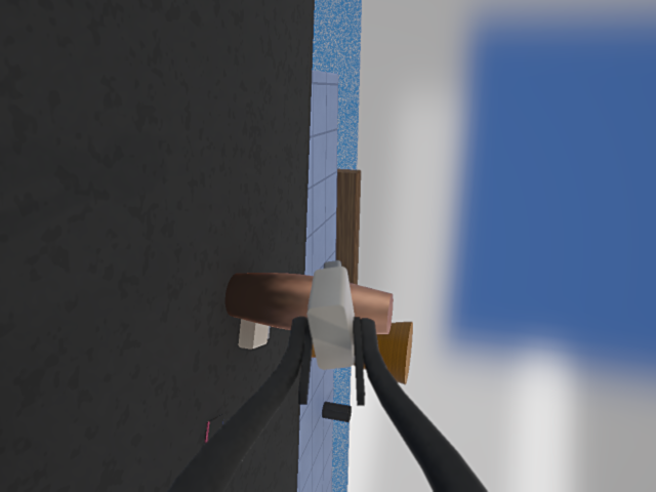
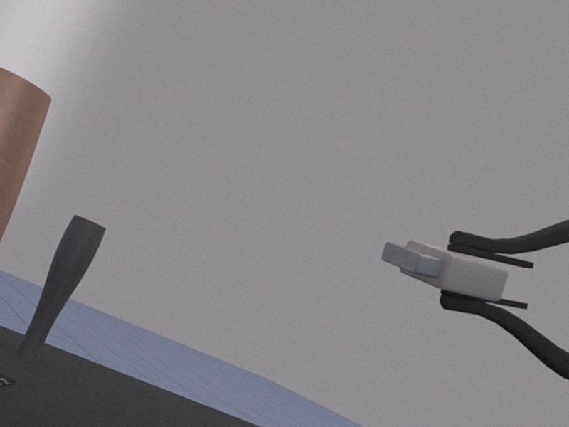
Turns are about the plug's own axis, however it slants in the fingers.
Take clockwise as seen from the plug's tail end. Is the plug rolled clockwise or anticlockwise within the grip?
Anticlockwise
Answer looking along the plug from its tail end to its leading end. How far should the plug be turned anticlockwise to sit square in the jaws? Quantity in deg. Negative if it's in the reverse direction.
-10
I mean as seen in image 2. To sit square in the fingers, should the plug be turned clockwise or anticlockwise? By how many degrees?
10° anticlockwise
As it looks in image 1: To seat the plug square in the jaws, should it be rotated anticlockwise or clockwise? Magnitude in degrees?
10° clockwise
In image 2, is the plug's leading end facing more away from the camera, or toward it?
Toward
